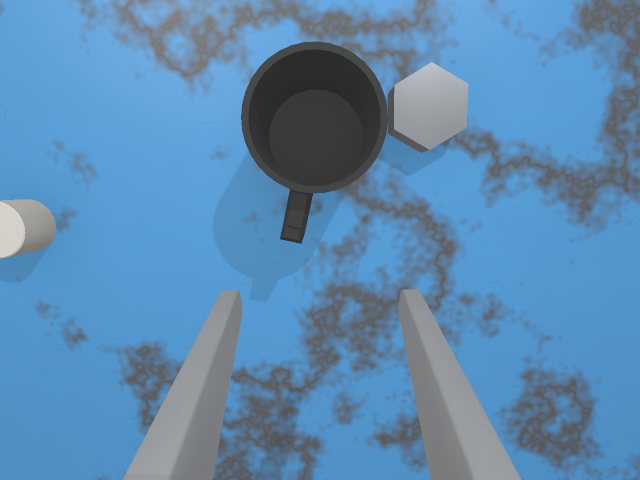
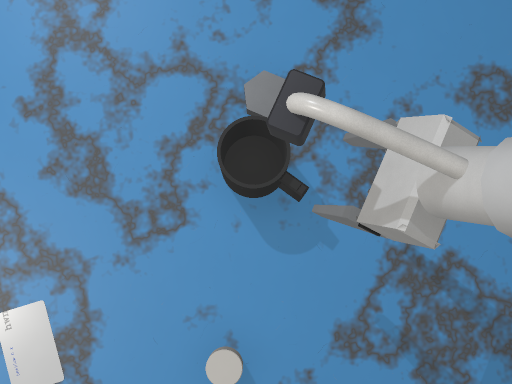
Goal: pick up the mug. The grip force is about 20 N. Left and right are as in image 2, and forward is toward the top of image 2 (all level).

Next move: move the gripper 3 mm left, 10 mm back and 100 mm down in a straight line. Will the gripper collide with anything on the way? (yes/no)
no
